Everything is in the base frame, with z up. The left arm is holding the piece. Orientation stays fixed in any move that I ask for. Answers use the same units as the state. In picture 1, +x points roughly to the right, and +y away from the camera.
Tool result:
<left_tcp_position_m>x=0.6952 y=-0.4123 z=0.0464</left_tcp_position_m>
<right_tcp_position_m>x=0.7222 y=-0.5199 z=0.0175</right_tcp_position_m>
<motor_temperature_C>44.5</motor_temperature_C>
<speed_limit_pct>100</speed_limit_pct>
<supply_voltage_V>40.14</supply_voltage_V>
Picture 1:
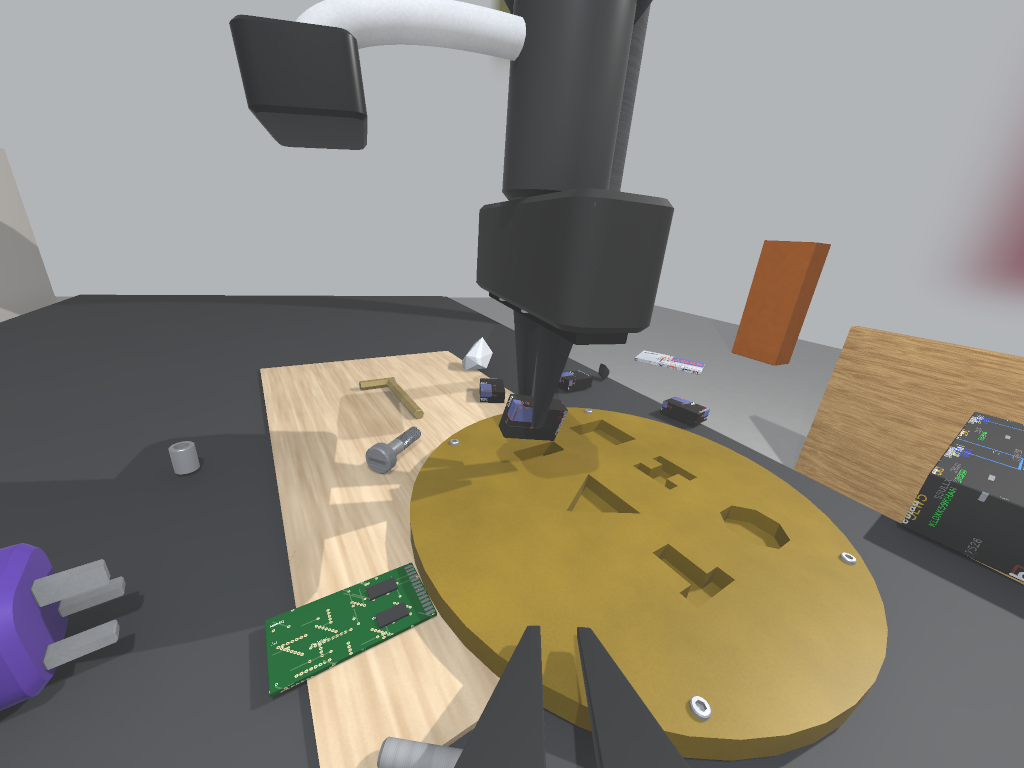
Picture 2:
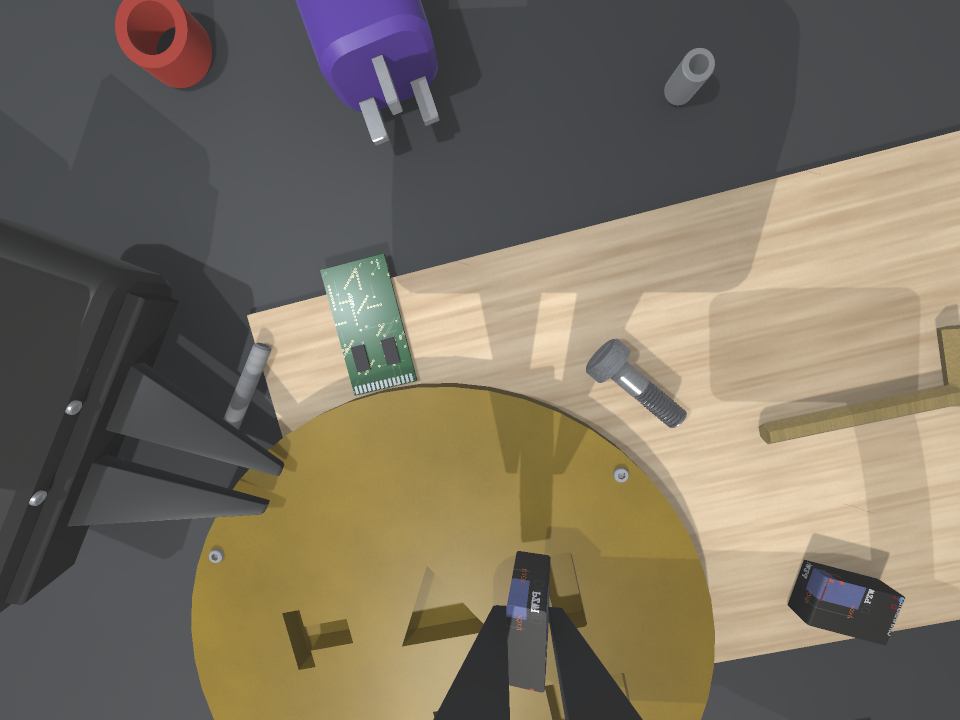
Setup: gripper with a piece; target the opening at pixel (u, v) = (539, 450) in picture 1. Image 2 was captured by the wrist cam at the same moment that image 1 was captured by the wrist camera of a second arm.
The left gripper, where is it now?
x=0.6952 y=-0.4123 z=0.0464
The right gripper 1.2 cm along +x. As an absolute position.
x=0.7342 y=-0.5199 z=0.0175
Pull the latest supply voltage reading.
40.14 V
